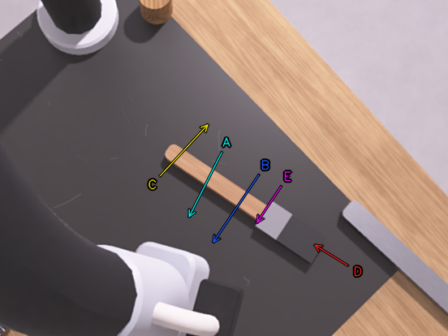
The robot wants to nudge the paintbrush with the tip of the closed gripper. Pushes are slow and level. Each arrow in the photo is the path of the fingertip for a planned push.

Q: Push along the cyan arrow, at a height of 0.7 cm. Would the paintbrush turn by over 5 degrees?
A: Yes
